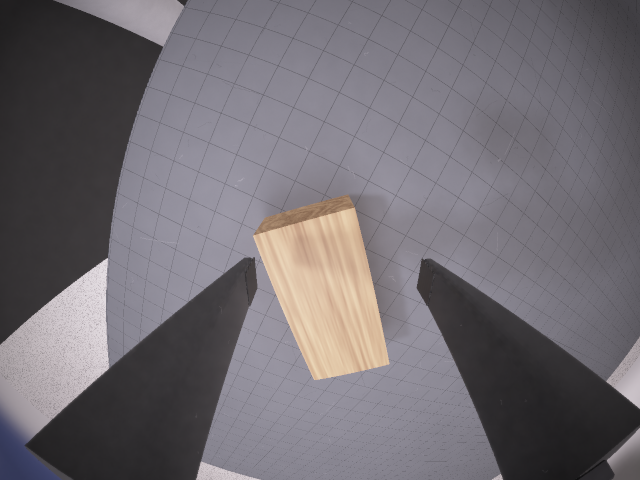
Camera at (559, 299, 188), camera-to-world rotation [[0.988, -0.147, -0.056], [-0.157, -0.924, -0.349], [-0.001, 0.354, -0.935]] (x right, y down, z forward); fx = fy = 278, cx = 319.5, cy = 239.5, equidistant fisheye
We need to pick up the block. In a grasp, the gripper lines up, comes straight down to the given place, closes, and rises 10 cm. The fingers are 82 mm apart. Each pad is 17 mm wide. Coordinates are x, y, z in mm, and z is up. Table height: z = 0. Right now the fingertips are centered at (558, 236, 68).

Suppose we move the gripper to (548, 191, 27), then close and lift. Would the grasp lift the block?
Yes.

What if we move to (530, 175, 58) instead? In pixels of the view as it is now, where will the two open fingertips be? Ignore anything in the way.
(243, 351) and (369, 354)

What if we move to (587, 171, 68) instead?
(331, 360) and (456, 351)
